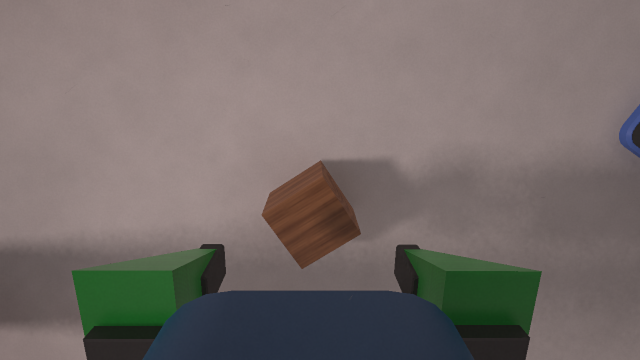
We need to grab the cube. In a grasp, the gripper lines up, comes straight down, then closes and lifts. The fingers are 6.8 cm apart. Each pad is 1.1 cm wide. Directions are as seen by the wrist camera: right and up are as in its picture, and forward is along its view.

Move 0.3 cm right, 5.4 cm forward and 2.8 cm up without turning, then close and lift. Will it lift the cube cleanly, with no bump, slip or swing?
Yes

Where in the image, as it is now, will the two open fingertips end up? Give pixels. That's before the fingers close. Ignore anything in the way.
(257, 186) and (379, 187)

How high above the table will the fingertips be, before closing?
1.8 cm
